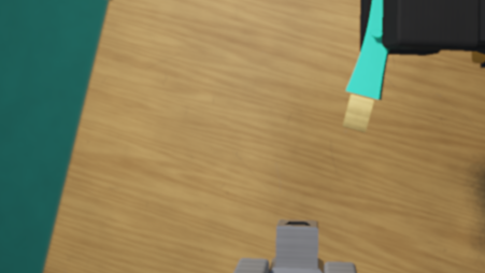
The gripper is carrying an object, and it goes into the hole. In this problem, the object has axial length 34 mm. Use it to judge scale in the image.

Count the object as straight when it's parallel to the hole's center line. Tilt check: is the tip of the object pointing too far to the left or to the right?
left

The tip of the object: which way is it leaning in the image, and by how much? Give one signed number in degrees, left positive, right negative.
13.8°

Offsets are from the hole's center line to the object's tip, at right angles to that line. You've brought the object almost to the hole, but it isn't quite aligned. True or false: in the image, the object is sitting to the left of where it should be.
False
